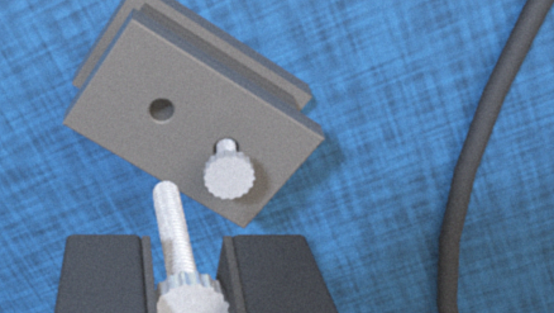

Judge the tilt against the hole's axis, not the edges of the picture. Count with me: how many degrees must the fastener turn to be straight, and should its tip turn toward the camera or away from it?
2 degrees, toward the camera.

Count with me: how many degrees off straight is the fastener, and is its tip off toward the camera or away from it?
2 degrees, away from the camera.

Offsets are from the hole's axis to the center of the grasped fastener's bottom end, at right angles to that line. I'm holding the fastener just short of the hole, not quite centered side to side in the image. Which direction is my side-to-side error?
Rightward.

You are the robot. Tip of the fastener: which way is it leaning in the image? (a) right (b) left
b

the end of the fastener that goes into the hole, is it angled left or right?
left

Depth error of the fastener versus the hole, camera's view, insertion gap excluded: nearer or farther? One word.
nearer
